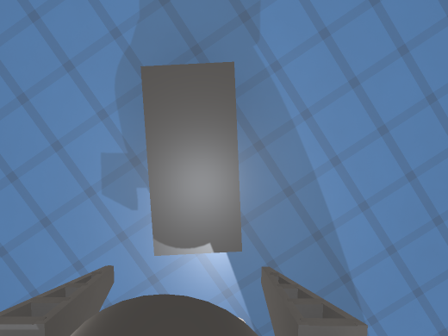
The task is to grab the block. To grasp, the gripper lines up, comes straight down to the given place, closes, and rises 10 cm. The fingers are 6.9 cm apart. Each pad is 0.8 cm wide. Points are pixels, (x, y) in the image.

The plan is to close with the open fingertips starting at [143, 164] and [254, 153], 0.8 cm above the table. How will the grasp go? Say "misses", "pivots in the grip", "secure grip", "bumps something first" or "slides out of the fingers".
secure grip
